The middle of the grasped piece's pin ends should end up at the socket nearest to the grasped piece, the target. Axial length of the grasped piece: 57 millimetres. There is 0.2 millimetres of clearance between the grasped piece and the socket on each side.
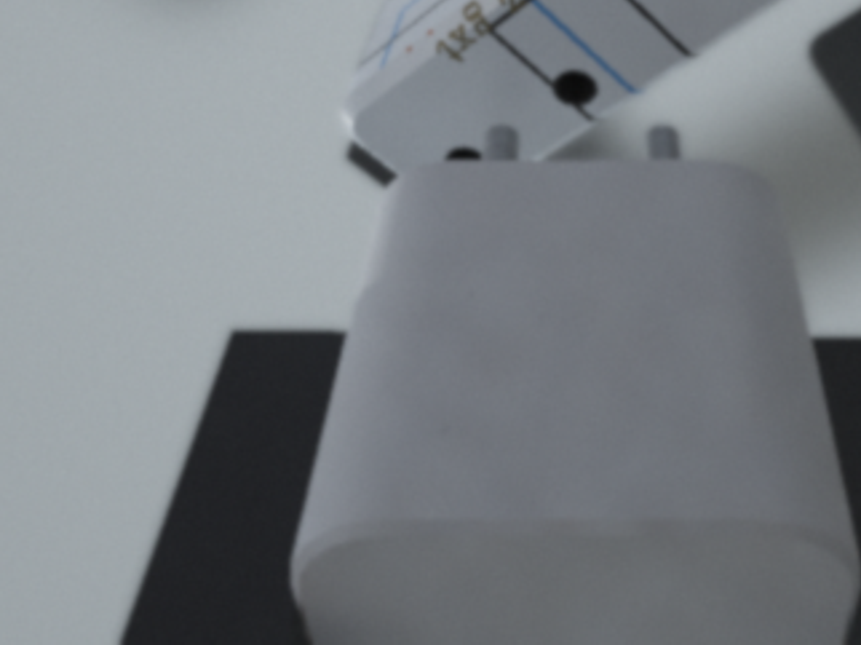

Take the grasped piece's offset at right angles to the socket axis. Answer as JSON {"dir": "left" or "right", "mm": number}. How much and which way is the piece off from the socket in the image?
{"dir": "right", "mm": 7.7}
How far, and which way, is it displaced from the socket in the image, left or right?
7.7 mm right
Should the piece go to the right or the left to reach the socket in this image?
The left
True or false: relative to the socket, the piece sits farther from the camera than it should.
False
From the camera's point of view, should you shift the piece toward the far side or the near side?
The far side
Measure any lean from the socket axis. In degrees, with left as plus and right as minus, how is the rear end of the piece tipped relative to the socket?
-4°
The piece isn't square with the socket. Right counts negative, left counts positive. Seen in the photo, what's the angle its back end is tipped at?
-4°
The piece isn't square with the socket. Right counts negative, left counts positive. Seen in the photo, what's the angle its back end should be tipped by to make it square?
4°
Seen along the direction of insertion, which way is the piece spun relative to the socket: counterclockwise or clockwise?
It's spun clockwise.
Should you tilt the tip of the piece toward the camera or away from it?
toward
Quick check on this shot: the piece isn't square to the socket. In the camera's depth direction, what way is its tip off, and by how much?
Away from the camera, 2°
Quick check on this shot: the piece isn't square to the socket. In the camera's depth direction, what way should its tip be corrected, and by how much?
Toward the camera, 2°
